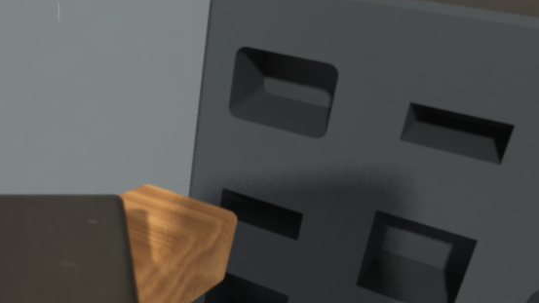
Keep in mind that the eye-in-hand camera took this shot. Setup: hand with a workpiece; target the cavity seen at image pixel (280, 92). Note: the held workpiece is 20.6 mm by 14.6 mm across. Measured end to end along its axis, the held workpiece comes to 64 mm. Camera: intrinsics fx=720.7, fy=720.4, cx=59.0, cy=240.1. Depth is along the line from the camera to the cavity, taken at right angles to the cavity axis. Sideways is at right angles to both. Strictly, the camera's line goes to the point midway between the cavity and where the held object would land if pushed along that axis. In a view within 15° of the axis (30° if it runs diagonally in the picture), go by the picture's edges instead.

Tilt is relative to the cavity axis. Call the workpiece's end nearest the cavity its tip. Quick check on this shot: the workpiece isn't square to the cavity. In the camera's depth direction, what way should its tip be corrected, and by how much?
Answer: Toward the camera, 9°
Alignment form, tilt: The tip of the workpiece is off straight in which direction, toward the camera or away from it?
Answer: The tip is off straight by 9° away from the camera.
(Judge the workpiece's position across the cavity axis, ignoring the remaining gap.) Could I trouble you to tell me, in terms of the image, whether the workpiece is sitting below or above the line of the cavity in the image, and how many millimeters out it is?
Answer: Below, 10.1 mm
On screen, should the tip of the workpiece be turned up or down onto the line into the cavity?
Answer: up
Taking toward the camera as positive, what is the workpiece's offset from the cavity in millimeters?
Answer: -16.9 mm
